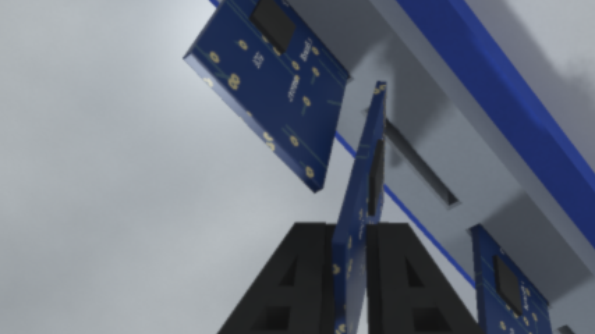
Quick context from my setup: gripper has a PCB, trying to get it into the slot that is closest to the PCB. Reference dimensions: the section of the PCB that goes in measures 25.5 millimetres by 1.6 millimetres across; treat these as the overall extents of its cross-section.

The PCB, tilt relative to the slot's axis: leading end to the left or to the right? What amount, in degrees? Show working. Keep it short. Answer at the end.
Leading end at (380, 144)
30 mm back along its center line: (349, 276)
If it were straight, that would be at (365, 273)
The difference has a component of 16.3 px to the left
At about 7.51 px/mm, that's 16.3 / 7.51 = 2.2 mm
Its back end leans asin(2.2 / 30) = 4° that way, so its leading end points to the right
Final answer: 4° right
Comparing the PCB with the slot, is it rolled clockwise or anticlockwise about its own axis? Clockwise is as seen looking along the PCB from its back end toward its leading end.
clockwise
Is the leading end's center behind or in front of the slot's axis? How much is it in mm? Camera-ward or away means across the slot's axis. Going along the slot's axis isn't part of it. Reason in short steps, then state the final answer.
Leading end at (380, 144), slot at (412, 158)
Gap along the axis ≈ 6.8 mm
Pushed straight in, it lands at (383, 122)
Its miss has a component of 33.4 px toward the viewer
Scale that way ≈ 4.54 px/mm
Offset = 33.4 / 4.54 = 7.4 mm
Final answer: 7.4 mm in front
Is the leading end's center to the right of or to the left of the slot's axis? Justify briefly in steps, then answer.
Leading end at (380, 144), slot at (412, 158)
Gap along the axis ≈ 6.8 mm
Pushed straight in, it lands at (383, 122)
Its miss has a component of 32.4 px to the left
Scale that way ≈ 5.53 px/mm
Offset = 32.4 / 5.53 = 5.9 mm
Final answer: left
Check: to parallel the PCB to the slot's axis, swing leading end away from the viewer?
yes
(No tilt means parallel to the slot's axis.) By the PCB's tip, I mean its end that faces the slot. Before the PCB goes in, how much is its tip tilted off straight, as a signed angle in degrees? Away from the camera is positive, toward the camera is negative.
-2°
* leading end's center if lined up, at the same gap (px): (411, 181)
